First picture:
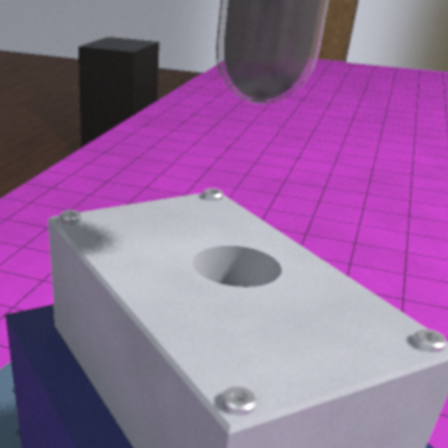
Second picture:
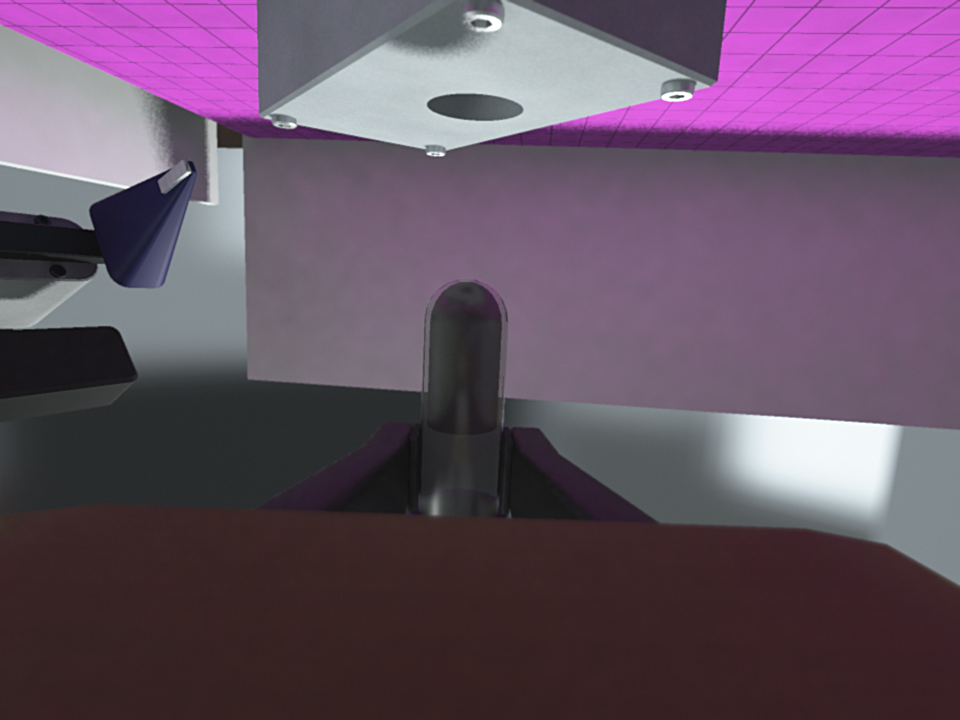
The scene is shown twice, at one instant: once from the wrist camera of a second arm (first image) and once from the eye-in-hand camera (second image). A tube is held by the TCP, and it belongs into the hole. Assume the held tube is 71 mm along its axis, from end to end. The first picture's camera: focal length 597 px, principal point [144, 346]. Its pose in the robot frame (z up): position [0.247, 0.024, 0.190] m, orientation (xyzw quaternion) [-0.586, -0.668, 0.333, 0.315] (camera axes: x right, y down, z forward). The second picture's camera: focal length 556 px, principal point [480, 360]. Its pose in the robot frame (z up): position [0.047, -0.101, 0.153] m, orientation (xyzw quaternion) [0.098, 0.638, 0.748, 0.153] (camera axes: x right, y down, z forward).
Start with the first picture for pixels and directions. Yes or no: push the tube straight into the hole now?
Yes. It's lined up and straight, so slide it straight in.
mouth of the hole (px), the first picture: [237, 265]
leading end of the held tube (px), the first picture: [259, 101]
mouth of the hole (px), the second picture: [475, 108]
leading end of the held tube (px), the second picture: [467, 279]
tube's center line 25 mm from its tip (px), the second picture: [464, 373]
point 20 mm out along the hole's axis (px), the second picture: [471, 192]
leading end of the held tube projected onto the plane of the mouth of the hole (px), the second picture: [475, 108]
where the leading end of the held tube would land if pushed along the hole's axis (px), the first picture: [237, 265]

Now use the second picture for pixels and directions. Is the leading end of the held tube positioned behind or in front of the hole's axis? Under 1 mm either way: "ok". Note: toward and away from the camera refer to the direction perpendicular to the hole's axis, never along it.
ok
